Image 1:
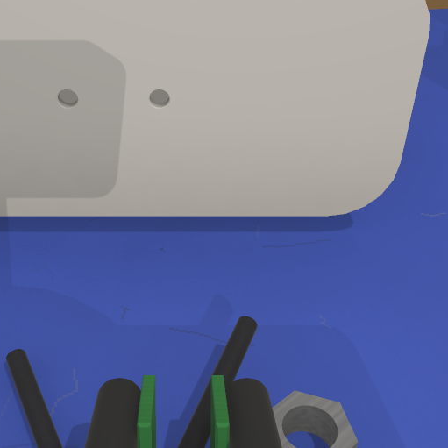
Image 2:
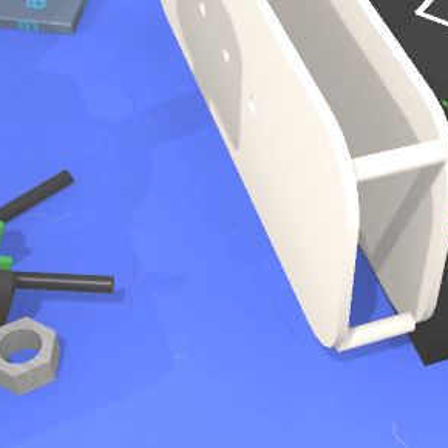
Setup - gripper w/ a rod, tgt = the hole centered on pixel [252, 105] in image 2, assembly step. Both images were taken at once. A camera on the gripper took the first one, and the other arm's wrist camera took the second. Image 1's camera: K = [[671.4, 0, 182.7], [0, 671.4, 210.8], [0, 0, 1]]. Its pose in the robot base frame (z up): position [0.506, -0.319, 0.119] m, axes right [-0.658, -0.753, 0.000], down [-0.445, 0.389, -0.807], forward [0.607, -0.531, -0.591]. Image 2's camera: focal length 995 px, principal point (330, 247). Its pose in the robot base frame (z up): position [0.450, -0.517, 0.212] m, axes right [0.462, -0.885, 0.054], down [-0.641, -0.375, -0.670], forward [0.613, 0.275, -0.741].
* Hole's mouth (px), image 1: (159, 99)
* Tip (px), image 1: (247, 323)
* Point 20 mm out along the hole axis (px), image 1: (156, 139)
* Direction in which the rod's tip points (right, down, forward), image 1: [0.37, -0.54, 0.76]
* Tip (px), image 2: (112, 284)
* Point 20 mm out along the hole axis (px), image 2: (177, 120)
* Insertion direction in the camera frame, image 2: [0.93, -0.24, 0.28]
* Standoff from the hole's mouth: 45 mm
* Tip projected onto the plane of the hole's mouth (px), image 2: (276, 244)
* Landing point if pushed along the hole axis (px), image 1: (235, 206)
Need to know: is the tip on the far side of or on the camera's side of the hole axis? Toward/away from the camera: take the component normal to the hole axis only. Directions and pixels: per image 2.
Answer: Far side
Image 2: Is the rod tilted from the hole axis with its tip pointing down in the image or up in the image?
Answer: Down
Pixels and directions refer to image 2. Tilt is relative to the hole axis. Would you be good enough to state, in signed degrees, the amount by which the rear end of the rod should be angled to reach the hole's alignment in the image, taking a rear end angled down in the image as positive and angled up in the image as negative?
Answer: +16°
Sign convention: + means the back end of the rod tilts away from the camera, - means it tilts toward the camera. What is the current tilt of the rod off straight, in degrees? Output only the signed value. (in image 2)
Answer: +15
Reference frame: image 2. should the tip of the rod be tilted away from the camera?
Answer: yes
